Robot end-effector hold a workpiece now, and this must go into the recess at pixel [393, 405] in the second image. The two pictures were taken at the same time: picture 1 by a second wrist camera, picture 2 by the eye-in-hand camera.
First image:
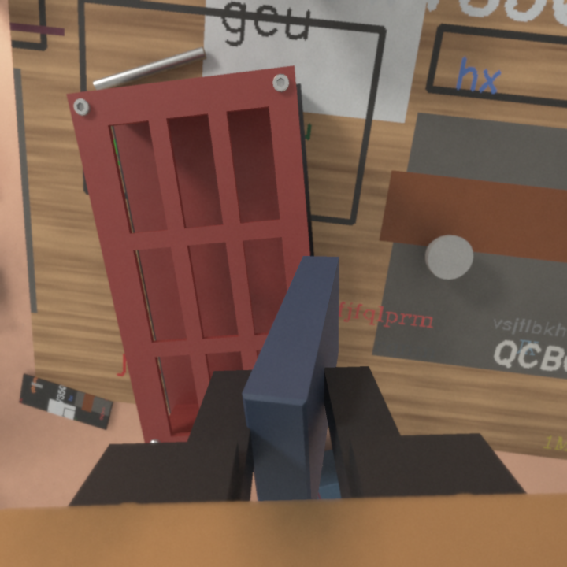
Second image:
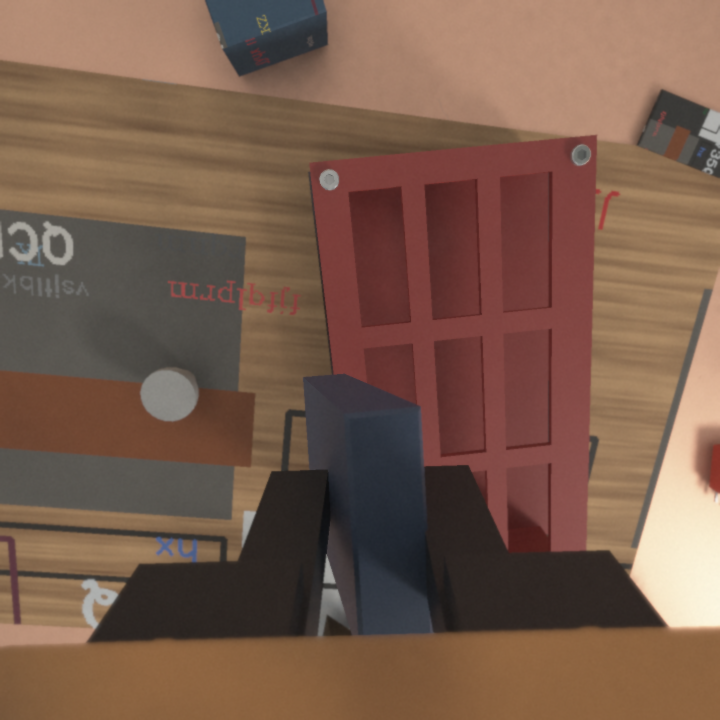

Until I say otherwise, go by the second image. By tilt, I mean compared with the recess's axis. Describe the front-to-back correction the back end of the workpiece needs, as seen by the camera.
Leaning away from the camera

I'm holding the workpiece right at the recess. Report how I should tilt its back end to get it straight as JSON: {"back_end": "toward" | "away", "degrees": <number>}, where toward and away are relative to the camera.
{"back_end": "away", "degrees": 10}

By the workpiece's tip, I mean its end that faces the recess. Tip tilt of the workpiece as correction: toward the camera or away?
As correction, the tip should be tilted 10° toward the camera.

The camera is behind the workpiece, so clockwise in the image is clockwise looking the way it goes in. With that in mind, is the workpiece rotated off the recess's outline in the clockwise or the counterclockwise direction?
It's rotated off in the clockwise direction.

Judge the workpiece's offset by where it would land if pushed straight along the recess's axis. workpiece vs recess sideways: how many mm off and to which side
22.0 mm, left

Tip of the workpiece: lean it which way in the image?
Right

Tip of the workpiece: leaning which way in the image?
Left
